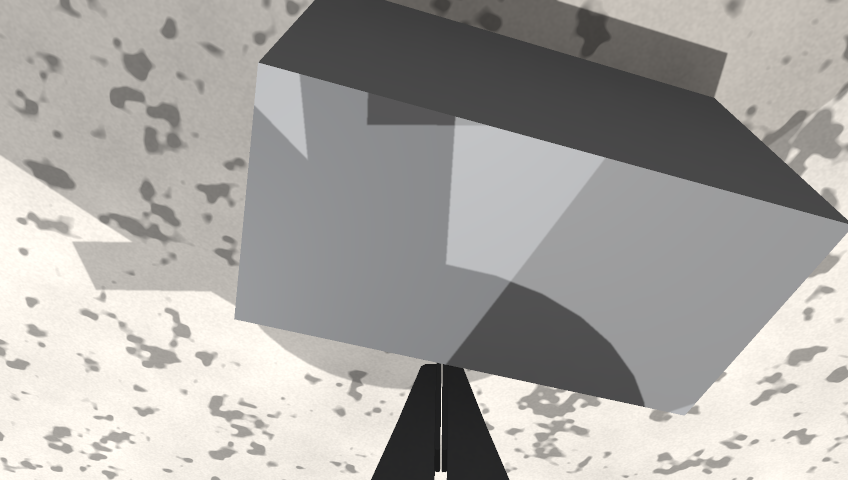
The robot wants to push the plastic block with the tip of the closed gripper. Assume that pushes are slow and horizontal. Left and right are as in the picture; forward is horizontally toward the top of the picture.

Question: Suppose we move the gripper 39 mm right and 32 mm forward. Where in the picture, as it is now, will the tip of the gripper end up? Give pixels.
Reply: (698, 244)

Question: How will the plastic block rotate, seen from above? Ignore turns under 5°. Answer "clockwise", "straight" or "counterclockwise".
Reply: counterclockwise

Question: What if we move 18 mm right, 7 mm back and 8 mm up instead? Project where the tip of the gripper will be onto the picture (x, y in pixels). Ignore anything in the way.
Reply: (538, 436)

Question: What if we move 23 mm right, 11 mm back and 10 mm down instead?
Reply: (547, 377)

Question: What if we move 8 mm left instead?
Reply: (401, 373)
